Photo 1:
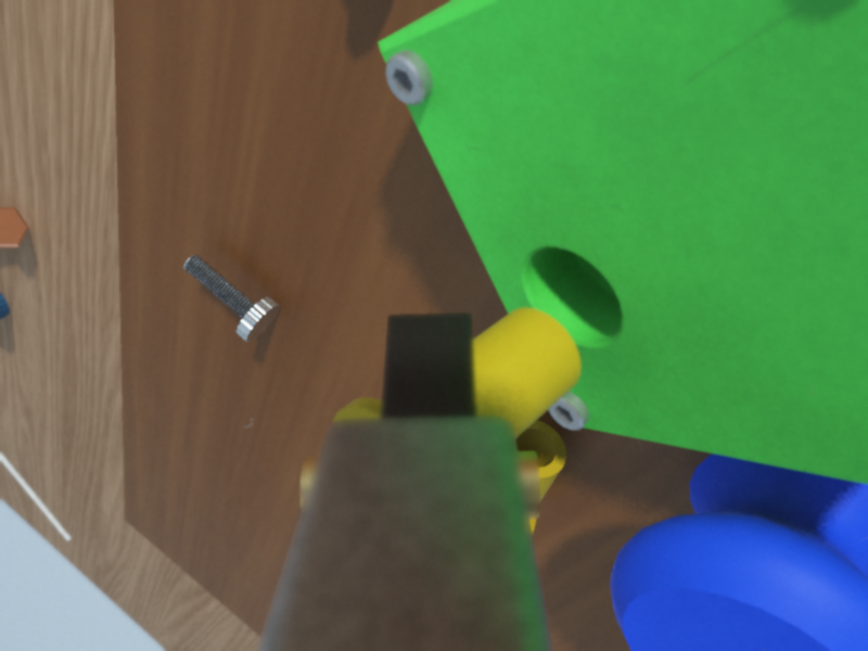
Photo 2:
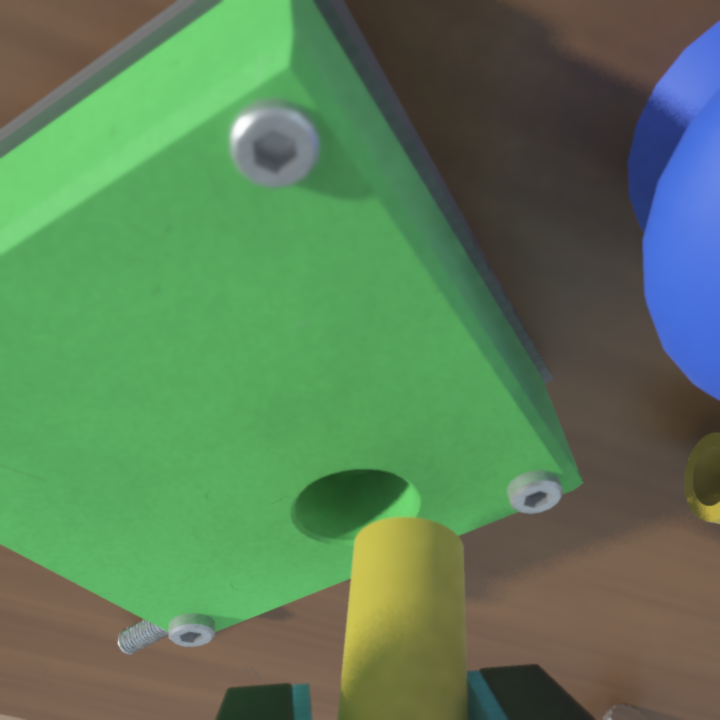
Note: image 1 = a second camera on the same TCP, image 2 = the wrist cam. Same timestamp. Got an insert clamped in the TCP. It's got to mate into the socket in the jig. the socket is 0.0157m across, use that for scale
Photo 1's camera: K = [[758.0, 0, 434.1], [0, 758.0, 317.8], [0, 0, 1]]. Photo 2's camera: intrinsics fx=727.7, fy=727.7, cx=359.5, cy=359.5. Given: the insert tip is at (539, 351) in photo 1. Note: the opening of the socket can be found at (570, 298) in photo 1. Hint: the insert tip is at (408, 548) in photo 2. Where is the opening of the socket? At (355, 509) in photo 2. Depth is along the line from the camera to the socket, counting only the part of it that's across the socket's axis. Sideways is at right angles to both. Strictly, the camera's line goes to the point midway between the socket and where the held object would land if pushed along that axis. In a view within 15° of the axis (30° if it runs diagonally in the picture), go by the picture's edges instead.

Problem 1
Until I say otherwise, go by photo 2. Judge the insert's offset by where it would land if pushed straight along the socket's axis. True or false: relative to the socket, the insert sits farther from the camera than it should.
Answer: True

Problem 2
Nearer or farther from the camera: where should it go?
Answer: nearer

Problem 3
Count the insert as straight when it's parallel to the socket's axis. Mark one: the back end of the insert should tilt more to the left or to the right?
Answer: right

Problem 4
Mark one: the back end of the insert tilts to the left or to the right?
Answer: left

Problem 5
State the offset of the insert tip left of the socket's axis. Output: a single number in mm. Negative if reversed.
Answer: -5.9

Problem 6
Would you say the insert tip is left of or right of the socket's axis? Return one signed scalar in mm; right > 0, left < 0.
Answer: 5.9

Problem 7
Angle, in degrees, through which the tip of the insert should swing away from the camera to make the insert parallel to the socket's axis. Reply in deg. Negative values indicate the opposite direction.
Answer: -1.3

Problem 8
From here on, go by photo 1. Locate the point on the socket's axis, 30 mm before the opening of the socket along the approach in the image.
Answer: (421, 439)

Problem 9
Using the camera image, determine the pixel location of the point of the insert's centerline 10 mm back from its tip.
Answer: (494, 387)

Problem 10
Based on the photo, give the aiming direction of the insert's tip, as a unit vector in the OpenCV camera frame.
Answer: [0.67, -0.44, 0.60]

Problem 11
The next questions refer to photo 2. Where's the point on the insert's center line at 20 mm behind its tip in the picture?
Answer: (402, 716)

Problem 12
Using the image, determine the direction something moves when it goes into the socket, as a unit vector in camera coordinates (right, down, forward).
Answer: [-0.10, -0.69, 0.72]

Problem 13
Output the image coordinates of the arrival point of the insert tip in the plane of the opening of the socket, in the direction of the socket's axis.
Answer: (401, 507)

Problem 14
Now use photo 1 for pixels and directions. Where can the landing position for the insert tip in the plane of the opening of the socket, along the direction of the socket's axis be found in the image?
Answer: (564, 326)

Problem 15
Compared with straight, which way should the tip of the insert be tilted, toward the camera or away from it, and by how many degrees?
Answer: Toward the camera, 9.1°
